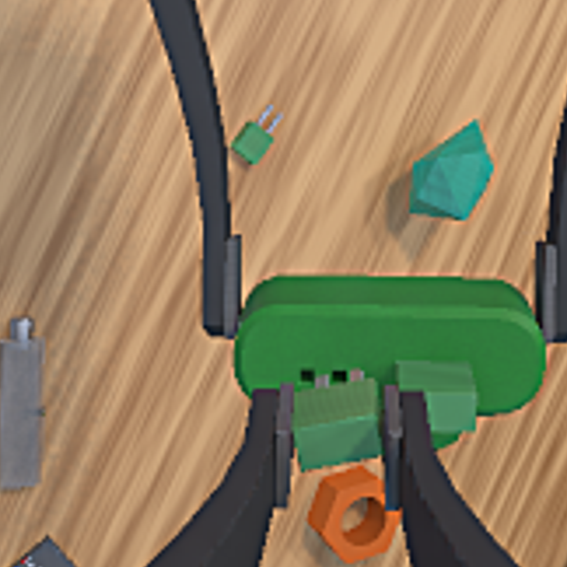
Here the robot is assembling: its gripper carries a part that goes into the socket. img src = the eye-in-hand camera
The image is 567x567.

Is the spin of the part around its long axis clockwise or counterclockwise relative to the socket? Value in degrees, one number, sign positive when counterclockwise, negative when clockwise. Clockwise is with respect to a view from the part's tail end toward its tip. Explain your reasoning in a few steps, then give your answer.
Across its tip, its midline runs from x=317, y=381 to x=361, y=373
Matched to the socket, that would run from x=316, y=377 to x=362, y=377
So it's rolled about 13° counterclockwise
Answer: +13

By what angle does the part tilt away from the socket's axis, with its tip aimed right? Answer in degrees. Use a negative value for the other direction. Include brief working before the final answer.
Tip at x=339, y=377
20 mm back along its center line: x=338, y=436
If it were straight, that would be at x=338, y=436
The difference has a component of 0.0 px left
At about 7.72 px/mm, that's 0.0 / 7.72 = 0.0 mm
Its tail end leans asin(0.0 / 20) = 0° that way
Answer: 0

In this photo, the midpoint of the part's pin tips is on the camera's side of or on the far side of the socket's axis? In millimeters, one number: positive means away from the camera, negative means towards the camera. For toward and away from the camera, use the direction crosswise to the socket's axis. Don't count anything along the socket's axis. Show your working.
Tip at x=339, y=377, socket at x=322, y=377
Gap along the axis ≈ 8.4 mm
Pushed straight in, it lands at x=339, y=356
Its miss has a component of 21.7 px towards the camera
Scale that way ≈ 6.15 px/mm
Offset = 21.7 / 6.15 = 3.5 mm
Answer: -3.5

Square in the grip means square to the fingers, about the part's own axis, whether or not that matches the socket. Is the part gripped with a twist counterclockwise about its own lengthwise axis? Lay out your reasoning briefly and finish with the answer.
Across its tip, its midline runs from x=317, y=381 to x=361, y=373
Square in the fingers, that would run from x=316, y=377 to x=362, y=377
So it's rolled about 13° counterclockwise
Answer: yes

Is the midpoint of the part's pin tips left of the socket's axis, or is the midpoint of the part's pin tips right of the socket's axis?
right

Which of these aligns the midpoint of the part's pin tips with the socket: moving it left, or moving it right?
left
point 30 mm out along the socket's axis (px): x=317, y=466
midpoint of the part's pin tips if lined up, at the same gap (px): x=321, y=399
